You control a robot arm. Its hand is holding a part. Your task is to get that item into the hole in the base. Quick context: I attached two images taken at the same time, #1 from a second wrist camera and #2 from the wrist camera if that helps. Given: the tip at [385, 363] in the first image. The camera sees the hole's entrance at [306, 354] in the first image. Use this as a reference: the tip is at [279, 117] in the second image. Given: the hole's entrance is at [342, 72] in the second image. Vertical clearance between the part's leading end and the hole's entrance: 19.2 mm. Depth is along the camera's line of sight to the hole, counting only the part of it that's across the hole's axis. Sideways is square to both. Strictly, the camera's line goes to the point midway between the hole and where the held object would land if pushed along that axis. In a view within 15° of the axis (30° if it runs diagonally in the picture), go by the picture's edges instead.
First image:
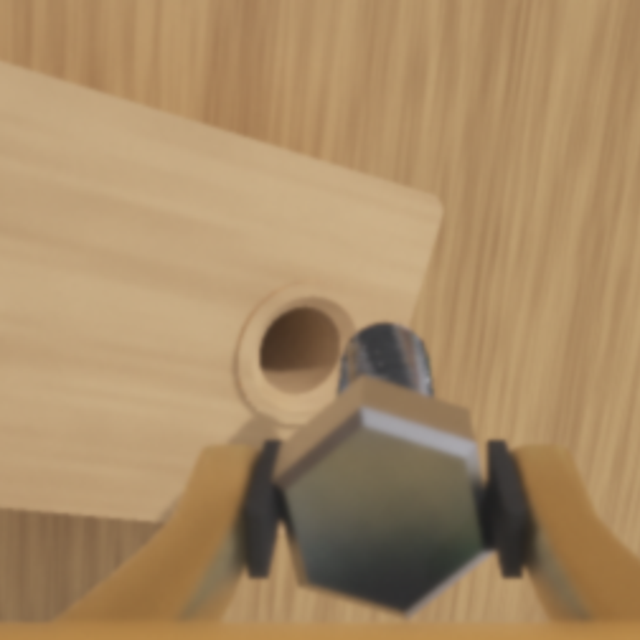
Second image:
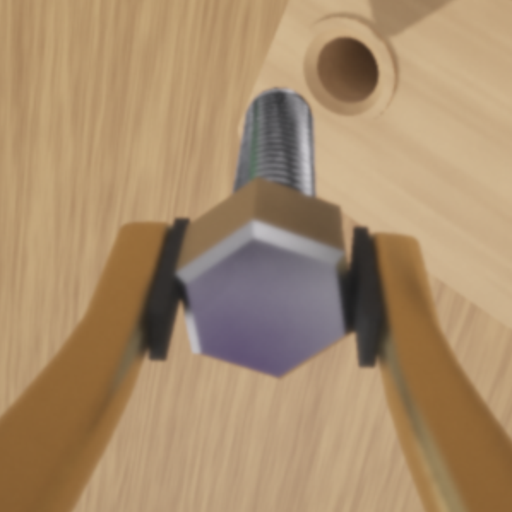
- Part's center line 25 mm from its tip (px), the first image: [385, 424]
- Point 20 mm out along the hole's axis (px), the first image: [373, 396]
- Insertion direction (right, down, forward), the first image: [-0.50, -0.33, 0.80]
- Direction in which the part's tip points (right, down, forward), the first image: [0.00, -0.33, 0.94]
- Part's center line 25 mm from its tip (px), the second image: [274, 189]
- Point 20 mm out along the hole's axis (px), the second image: [289, 100]
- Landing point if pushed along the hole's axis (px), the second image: [330, 89]
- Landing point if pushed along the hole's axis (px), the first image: [319, 326]

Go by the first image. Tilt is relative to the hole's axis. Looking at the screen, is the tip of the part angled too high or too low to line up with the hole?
Too high

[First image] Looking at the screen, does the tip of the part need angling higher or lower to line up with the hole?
Lower

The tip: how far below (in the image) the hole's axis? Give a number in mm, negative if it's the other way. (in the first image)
-4.5

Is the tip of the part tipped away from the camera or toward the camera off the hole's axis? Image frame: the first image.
Away
